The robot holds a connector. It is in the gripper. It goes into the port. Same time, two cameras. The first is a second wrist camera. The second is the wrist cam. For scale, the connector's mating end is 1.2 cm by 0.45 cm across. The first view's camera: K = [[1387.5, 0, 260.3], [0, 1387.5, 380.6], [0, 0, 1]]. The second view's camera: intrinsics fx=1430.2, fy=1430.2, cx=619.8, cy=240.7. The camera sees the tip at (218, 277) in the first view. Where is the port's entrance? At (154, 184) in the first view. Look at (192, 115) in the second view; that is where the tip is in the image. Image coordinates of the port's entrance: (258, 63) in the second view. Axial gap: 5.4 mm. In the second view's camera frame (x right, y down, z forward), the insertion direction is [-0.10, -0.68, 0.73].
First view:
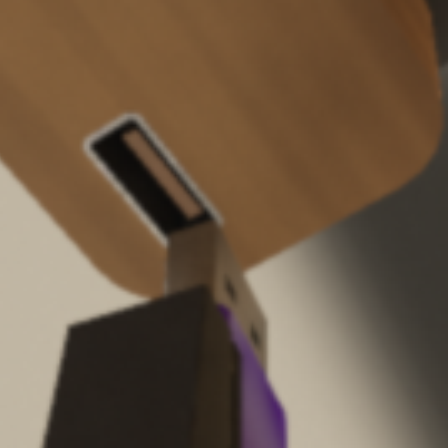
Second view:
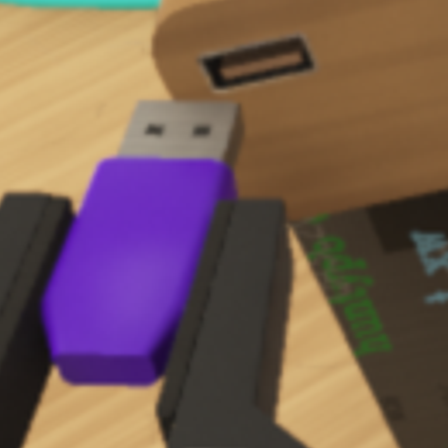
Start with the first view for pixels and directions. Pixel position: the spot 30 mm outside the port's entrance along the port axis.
(110, 403)
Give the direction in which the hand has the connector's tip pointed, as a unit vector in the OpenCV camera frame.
[0.00, -0.68, 0.73]
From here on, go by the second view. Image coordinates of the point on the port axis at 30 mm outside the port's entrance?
(234, 233)
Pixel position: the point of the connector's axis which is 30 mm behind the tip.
(130, 297)
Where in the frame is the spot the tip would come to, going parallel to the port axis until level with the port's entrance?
(197, 87)
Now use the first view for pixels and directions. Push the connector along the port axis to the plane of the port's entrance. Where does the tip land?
(222, 244)
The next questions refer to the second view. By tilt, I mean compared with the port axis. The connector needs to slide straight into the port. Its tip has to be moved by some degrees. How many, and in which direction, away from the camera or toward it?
2 degrees, away from the camera.
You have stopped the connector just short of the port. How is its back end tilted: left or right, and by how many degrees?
Left, 5°
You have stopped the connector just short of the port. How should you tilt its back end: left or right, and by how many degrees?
Right, 5°
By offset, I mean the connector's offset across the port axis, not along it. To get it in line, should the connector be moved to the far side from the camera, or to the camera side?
To the camera side, 5 mm.
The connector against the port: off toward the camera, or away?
away
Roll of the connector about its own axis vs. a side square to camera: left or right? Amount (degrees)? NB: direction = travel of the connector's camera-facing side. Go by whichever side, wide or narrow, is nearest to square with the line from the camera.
left, 23°
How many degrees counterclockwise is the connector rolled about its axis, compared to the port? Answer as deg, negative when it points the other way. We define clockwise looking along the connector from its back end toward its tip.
-13
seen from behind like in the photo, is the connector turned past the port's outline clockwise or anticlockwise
clockwise
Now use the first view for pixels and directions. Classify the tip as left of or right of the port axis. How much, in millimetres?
right, 7 mm
